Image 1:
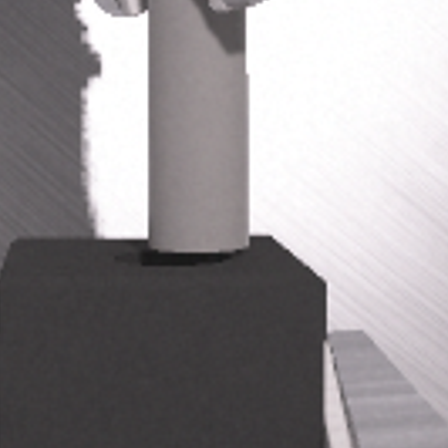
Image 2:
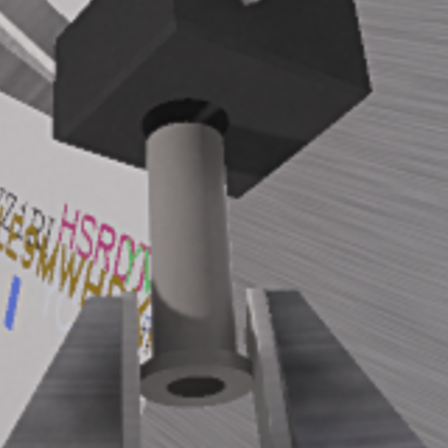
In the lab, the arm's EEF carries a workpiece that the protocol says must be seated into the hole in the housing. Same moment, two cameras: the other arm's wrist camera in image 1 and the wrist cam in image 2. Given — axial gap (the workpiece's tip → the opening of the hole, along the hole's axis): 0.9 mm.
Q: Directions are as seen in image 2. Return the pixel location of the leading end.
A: [185, 144]
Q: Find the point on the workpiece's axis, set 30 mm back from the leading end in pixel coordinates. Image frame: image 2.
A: [194, 357]
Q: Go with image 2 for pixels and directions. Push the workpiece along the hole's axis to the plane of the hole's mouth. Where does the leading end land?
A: [184, 138]
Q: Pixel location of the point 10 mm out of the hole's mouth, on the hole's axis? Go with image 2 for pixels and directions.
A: [188, 191]
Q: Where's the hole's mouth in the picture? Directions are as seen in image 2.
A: [185, 124]
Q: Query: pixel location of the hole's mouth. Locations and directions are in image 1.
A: [172, 257]
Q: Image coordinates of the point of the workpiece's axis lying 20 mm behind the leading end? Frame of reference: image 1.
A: [198, 41]
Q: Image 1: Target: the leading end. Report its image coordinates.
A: [198, 245]
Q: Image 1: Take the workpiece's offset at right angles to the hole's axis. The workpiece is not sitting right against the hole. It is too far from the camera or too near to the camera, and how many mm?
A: Too far from the camera, by 1.9 mm.
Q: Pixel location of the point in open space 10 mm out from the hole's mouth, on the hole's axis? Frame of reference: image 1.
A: [172, 155]
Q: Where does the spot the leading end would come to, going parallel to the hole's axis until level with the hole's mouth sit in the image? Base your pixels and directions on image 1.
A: [198, 255]
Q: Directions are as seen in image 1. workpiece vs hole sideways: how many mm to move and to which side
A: 2.4 mm, left
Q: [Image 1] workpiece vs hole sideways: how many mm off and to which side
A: 2.4 mm, right
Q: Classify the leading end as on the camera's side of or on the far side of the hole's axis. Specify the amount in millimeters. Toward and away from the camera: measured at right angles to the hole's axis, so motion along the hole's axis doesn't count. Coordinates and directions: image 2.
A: far side, 3.1 mm
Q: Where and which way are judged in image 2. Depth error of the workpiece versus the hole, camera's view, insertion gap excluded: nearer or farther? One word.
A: farther
